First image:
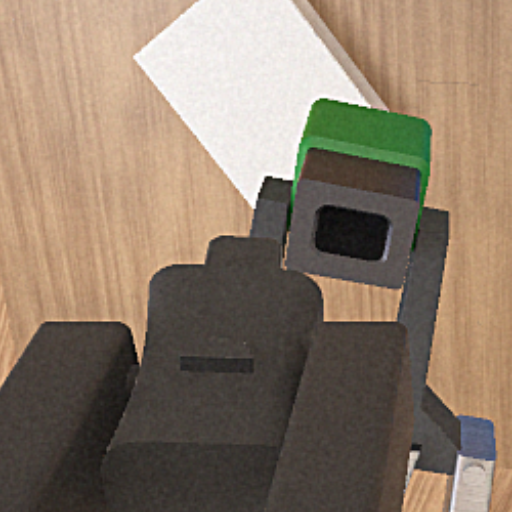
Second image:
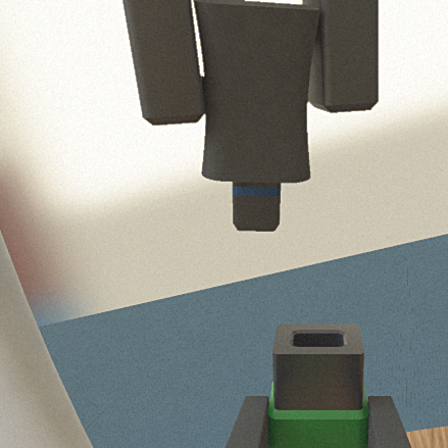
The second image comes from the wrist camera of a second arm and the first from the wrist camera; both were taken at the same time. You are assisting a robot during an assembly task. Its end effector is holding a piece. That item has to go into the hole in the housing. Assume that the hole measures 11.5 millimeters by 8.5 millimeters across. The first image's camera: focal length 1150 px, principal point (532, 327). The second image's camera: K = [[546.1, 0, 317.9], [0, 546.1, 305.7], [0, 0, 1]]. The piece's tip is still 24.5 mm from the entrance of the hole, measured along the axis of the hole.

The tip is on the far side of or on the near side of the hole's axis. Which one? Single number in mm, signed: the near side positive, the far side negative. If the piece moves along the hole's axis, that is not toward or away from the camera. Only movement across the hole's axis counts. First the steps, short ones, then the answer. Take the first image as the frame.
The first image: tip at (247, 253), hole at (351, 235)
The second image: tip at (256, 225), hole at (318, 338)
Let g be the gap along the axis, d the offset away from the first image's camera, and s the offset to the right in the first image
s ≈ -14.3 mm
In the first image it looks 5.0 mm out along the axis: 0.44 g + 0.9 d + 0.08 s = 5.0
In the second image it looks 24.9 mm out along the axis: 0.92 g - 0.4 d - 0.03 s = 24.9
Solving: g = 24.4 mm, d = -5.1 mm
Answer: 5.1
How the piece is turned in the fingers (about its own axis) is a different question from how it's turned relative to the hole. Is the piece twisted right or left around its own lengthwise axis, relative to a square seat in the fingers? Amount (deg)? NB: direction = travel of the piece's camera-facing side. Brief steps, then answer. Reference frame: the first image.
Across its tip, its midline runs from (217, 251) to (278, 255)
Square in the fingers, that would run from (217, 254) to (278, 252)
So it's rolled about 7° right
Answer: right, 7°
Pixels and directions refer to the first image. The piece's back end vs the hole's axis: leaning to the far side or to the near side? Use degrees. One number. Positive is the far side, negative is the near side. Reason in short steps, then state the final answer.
Tip at (247, 253)
30 mm back along its center line: (221, 405)
If it were straight, that would be at (209, 366)
The difference has a component of 39.2 px to the far side
At about 6.91 px/mm, that's 39.2 / 6.91 = 5.7 mm
Its back end leans asin(5.7 / 30) = 11° that way, so its tip points to the near side
Answer: 11
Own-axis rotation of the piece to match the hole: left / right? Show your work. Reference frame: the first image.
Across its tip, its midline runs from (217, 251) to (278, 255)
Matched to the hole, that would run from (217, 248) to (278, 257)
So it's rolled about 7° left
Answer: right
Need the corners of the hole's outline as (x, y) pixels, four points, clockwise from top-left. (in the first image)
(320, 205), (390, 219), (381, 265), (312, 252)
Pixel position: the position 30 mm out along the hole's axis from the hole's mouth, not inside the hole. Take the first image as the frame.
(335, 327)
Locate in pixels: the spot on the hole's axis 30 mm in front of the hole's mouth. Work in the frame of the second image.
(318, 205)
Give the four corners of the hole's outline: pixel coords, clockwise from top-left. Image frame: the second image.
(293, 330), (343, 330), (344, 345), (292, 345)
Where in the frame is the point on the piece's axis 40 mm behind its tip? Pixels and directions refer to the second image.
(257, 24)
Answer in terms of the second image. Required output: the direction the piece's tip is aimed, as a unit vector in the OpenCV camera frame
[-0.06, 0.85, 0.52]
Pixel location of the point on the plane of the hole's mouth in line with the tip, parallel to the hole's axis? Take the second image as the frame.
(260, 327)
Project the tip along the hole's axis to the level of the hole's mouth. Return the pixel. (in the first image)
(271, 185)
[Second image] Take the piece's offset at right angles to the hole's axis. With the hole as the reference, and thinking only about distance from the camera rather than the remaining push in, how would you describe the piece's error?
Further from the camera than the target
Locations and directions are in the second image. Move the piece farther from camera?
No
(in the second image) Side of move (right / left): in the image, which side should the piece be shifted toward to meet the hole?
Right
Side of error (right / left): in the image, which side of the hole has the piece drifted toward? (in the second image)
Left
